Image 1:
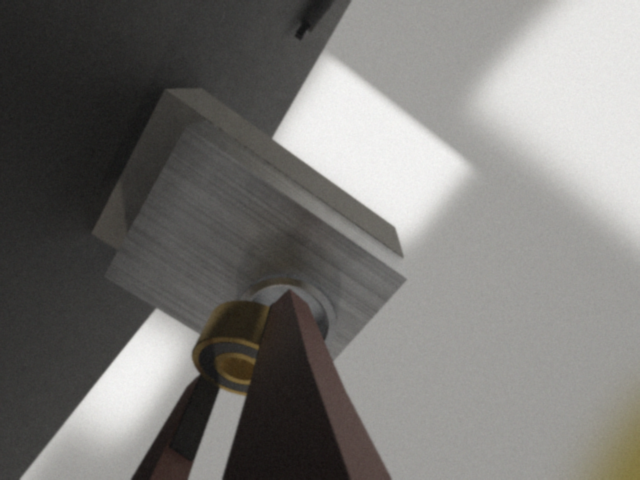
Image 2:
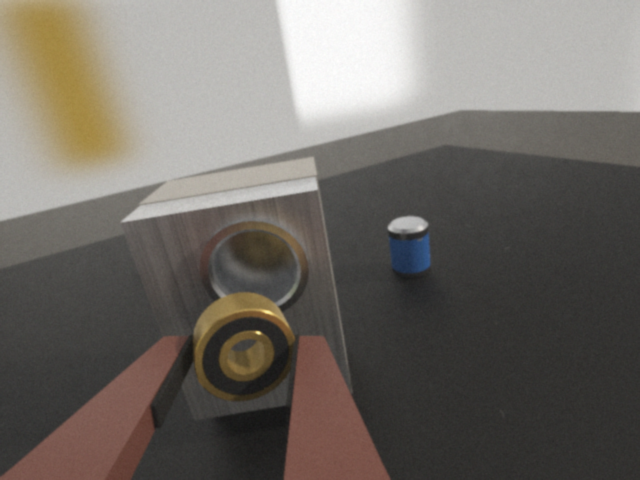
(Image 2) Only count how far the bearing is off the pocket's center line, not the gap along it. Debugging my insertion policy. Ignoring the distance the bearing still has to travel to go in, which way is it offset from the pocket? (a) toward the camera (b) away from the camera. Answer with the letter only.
b
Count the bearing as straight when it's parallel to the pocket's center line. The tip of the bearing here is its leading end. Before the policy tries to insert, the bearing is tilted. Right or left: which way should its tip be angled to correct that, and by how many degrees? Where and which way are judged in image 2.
Right, 13 degrees
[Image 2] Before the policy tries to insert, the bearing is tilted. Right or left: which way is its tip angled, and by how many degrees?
Left, 13 degrees
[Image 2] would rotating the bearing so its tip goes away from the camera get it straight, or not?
no
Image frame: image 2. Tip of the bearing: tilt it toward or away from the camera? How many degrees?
Toward, 12°
